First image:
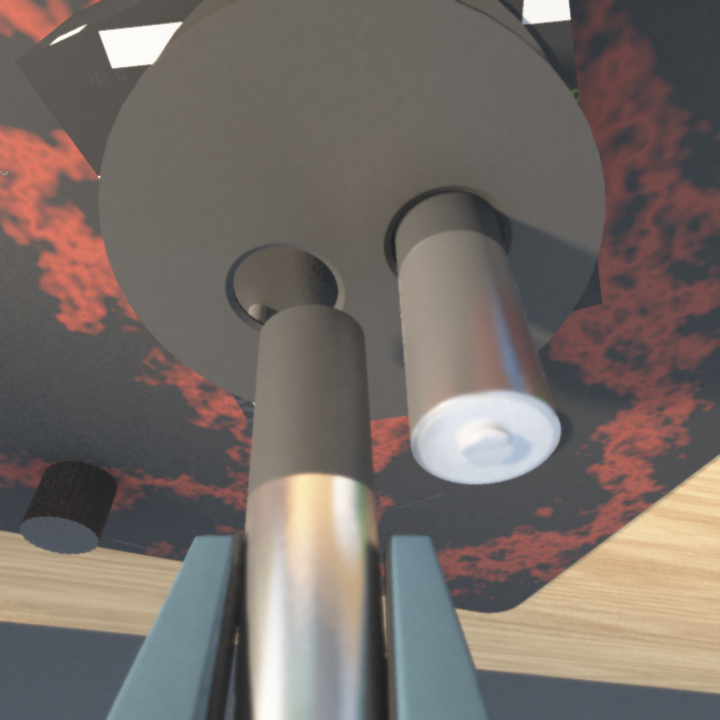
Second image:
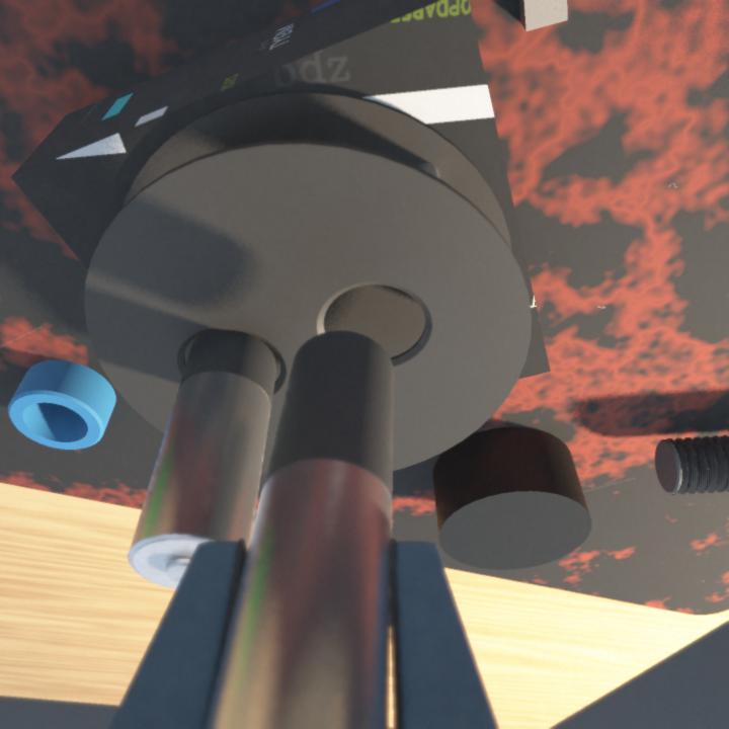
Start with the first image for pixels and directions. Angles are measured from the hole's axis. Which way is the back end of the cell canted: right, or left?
It's canted right.
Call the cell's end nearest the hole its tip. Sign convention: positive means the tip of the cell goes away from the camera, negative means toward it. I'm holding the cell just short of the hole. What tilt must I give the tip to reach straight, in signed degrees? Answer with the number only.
7
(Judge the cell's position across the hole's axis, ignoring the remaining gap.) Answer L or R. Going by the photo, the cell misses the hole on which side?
R
